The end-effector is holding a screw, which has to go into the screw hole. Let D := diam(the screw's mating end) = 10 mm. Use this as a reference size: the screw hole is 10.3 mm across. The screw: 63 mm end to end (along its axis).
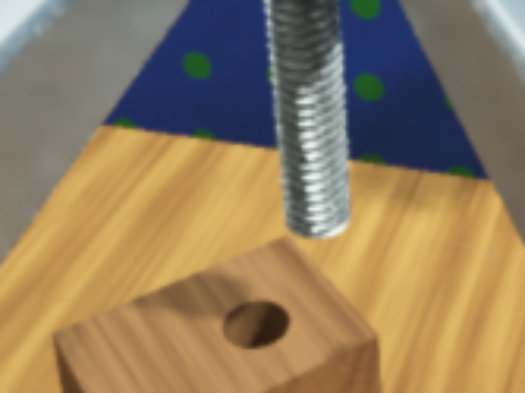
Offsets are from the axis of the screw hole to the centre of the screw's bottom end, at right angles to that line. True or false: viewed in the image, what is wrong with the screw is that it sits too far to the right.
True
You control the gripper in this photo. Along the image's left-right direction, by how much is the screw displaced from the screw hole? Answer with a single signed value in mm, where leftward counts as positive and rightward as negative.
-10.2 mm
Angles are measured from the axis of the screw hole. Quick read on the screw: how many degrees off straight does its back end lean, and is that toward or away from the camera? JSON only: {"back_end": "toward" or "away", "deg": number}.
{"back_end": "toward", "deg": 2.4}
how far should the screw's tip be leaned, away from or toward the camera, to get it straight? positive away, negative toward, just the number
-2.4°
